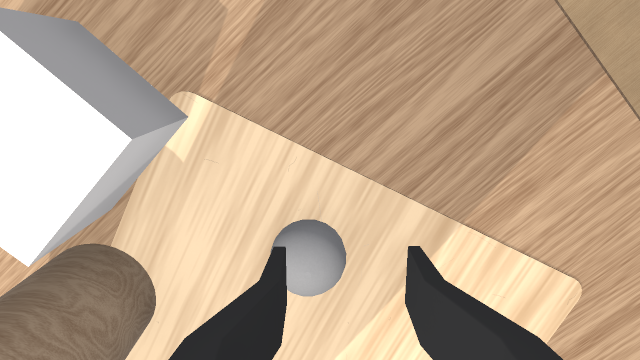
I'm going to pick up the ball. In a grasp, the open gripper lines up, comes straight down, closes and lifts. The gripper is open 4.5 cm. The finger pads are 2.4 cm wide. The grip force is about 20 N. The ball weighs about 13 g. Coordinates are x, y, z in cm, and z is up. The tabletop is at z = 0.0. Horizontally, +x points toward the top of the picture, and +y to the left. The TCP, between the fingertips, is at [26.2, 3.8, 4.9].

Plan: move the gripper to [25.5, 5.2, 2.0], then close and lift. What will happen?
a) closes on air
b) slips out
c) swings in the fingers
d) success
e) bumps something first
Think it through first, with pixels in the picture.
Open fingertips: [259, 259] and [360, 258]
Their height above the table: 2.0 cm
Way in: clear.
The fingers overlap it by 1.4 cm from their tips.
Width at the pads: 3.2 cm
Once gripped, the pads press on it about 10° from head-on.
Weight: about 13 g
Center of mass: [308, 257], 0.1 cm horizontally from the middle of where it's gripped
The pads can hold that.
Answer: d

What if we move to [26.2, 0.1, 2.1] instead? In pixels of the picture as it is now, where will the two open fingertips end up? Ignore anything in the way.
[377, 244] and [479, 244]

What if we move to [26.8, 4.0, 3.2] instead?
[284, 242] and [394, 241]

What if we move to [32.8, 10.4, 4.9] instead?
[86, 94] and [221, 94]

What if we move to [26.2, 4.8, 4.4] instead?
[261, 269] and [377, 268]

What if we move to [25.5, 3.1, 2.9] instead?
[308, 267] and [414, 267]

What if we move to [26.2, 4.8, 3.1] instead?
[266, 254] and [374, 254]

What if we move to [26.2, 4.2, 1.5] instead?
[283, 239] and [382, 239]
